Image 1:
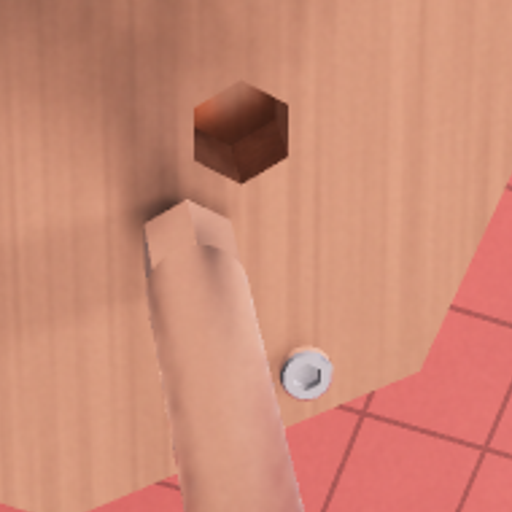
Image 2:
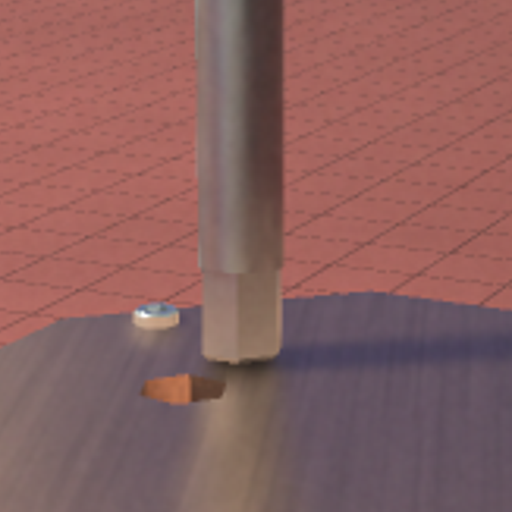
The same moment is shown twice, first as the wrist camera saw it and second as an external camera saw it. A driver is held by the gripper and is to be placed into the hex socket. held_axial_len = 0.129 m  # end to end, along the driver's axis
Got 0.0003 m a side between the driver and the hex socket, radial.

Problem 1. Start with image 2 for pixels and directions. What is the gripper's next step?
Swing the driver's back end 6 degrees to the near side, pivoting on its tip. Shift the driver 6 mm left and 10 mm to the near side. Then push it straight in.

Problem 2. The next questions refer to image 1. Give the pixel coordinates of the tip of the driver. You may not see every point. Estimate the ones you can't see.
(186, 242)

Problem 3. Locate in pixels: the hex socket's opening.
(241, 132)

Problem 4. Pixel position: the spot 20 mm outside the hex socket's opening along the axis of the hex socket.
(262, 205)

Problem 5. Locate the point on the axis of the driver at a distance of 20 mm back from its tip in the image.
(208, 343)

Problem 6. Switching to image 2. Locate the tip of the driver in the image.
(242, 355)

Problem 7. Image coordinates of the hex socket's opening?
(183, 389)

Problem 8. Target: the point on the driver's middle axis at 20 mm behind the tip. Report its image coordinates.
(240, 173)

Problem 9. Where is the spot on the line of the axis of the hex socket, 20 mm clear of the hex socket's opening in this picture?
(181, 204)

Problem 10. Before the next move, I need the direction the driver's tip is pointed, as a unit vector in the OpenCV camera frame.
[0.02, 0.96, 0.27]

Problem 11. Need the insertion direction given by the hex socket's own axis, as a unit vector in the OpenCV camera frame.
[0.02, 0.93, 0.37]

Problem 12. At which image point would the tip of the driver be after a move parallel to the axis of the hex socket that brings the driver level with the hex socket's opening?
(242, 360)

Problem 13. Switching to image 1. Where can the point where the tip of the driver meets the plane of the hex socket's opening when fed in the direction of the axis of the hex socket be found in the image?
(186, 239)

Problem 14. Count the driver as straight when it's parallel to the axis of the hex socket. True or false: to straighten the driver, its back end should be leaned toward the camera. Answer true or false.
true

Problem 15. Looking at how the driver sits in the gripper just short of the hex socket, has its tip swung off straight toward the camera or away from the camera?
Its tip has swung 6° toward the camera.

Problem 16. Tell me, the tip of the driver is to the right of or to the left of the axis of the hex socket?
left
